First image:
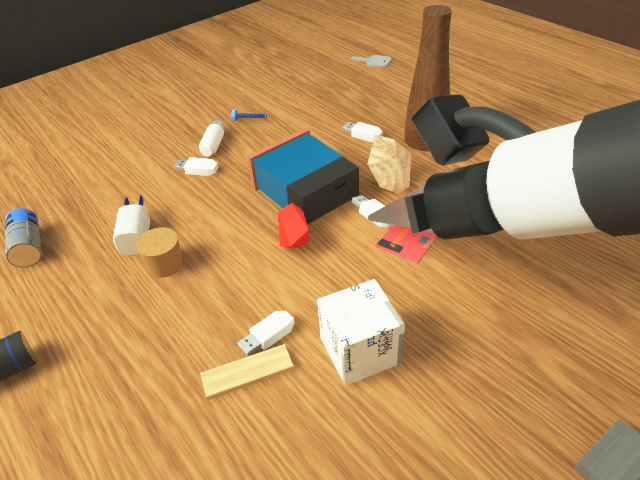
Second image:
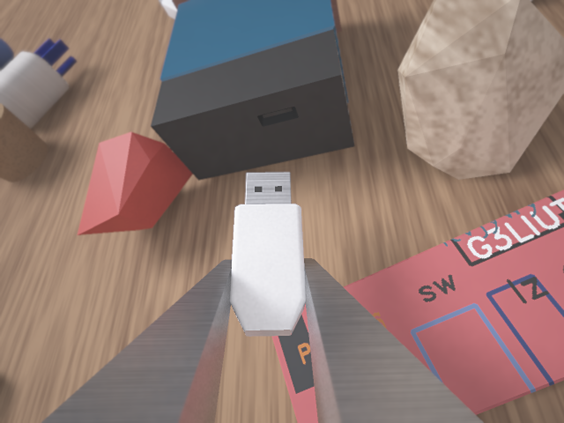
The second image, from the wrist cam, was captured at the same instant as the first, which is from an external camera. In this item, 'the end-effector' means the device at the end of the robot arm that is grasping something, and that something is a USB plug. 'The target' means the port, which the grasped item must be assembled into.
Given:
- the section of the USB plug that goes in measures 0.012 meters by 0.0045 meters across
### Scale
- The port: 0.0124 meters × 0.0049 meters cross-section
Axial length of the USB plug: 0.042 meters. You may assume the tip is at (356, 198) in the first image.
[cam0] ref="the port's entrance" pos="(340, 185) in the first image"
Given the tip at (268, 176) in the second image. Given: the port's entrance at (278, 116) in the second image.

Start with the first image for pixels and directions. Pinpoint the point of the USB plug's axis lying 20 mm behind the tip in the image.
(373, 210)
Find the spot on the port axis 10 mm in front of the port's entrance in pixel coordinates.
(348, 191)
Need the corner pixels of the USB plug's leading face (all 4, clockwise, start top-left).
(352, 197), (362, 195), (361, 199), (351, 202)
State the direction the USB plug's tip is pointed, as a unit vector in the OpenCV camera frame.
[-0.63, -0.51, 0.59]
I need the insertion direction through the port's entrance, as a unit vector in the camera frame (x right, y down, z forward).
[-0.63, -0.51, 0.59]
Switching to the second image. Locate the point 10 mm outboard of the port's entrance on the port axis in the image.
(278, 140)
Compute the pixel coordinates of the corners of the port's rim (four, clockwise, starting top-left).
(256, 115), (294, 106), (299, 117), (262, 126)
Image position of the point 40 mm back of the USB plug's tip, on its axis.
(268, 324)
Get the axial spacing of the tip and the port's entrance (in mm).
24.3 mm
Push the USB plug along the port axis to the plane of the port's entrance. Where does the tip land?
(268, 114)
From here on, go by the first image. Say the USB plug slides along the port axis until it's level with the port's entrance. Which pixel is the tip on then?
(338, 185)
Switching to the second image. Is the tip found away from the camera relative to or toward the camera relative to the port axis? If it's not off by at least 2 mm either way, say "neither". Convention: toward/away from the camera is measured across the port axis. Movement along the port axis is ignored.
neither
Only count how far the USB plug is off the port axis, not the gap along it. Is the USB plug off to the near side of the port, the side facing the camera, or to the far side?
near
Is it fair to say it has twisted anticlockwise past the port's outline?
No
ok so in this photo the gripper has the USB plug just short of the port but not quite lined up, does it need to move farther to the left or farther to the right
farther to the right
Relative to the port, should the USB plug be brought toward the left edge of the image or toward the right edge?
It should be brought toward the right edge.
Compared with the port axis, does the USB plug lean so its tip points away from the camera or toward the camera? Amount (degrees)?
0 degrees
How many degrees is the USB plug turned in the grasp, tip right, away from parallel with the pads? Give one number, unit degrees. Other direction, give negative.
0
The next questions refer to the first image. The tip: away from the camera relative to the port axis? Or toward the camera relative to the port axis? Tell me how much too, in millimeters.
Toward, 2.9 mm
